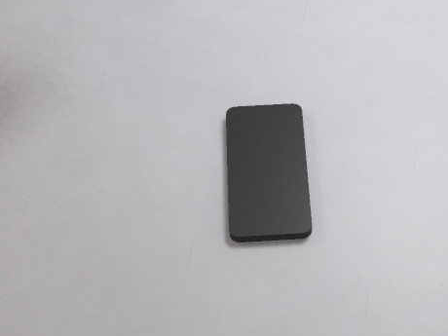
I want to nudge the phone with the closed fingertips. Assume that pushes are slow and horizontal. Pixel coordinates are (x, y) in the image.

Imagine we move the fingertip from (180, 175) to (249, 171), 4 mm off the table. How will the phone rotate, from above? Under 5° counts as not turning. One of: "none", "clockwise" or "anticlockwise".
none
